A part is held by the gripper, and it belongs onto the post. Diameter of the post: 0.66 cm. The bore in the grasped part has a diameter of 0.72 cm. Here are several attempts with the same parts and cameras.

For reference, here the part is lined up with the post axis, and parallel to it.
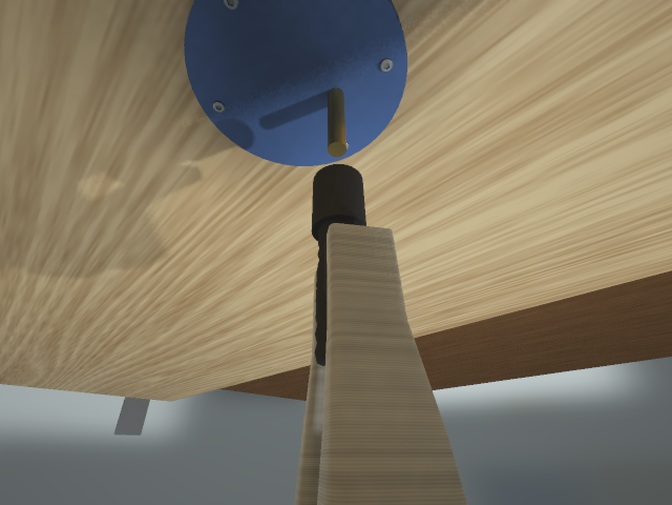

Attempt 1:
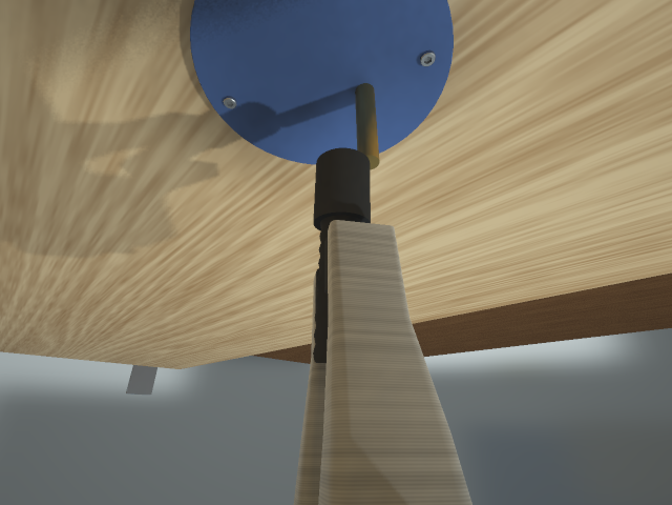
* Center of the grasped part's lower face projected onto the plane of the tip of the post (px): (342, 160)
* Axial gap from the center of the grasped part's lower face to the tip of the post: 1.2 mm

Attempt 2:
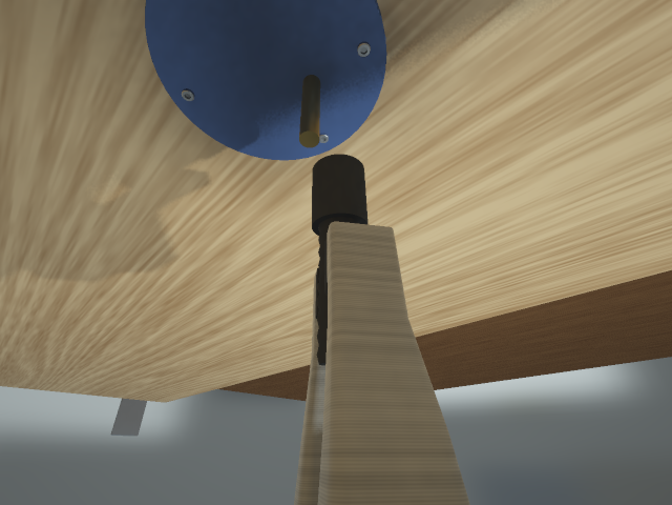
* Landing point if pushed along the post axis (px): (337, 144)
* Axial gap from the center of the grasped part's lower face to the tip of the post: 12.0 mm

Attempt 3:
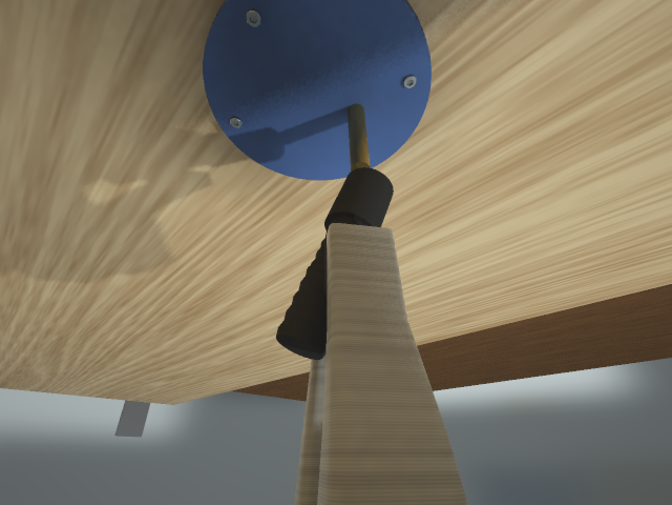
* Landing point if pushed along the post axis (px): (367, 169)
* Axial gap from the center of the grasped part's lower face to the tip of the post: 8.1 mm

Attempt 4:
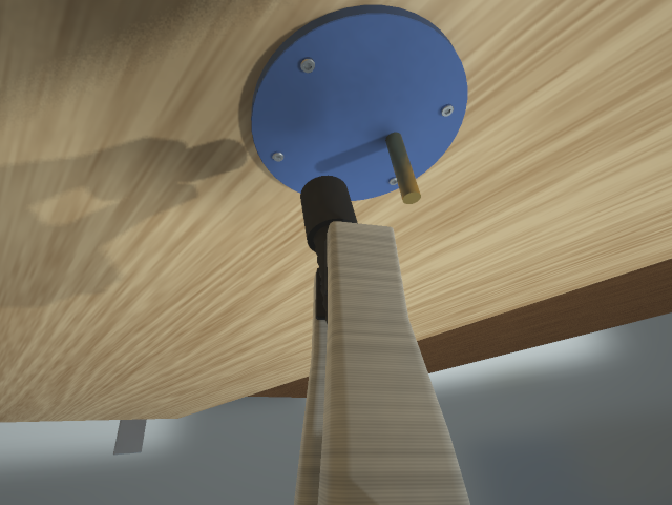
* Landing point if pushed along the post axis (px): (323, 191)
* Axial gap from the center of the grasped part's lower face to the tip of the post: 1.3 mm

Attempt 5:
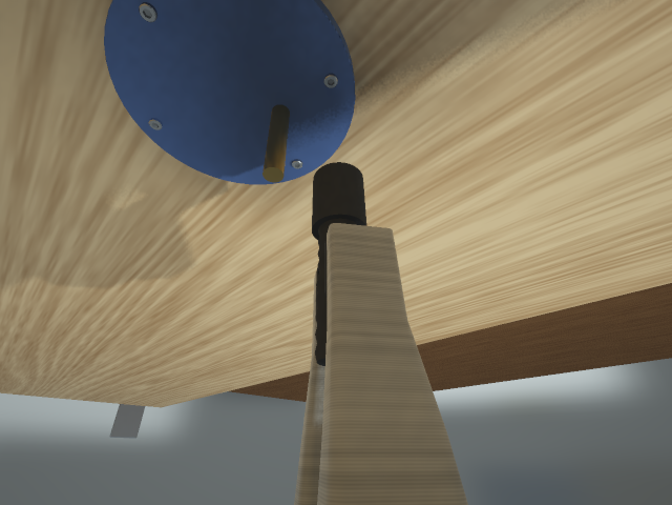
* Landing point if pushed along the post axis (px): (338, 179)
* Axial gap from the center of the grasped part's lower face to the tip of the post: 0.3 mm

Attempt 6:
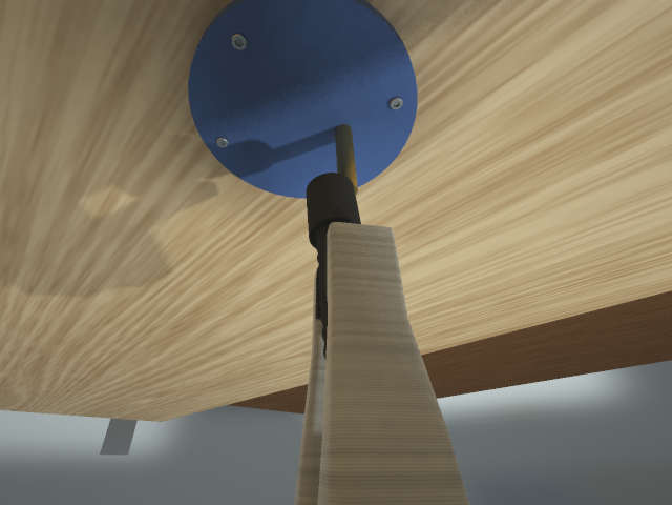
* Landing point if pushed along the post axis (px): (329, 189)
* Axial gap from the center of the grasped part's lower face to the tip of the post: 0.9 mm

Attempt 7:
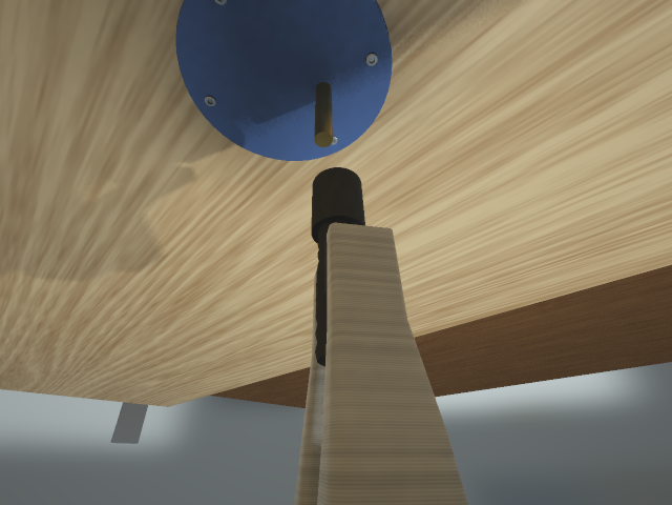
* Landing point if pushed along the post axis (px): (335, 143)
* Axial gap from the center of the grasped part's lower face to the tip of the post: 21.1 mm
